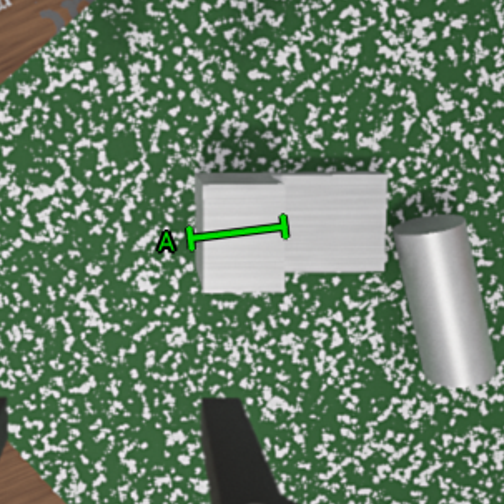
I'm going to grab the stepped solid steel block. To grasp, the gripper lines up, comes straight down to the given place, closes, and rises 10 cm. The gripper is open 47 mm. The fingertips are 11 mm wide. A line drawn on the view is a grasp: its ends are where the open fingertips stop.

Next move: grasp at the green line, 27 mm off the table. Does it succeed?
Yes.
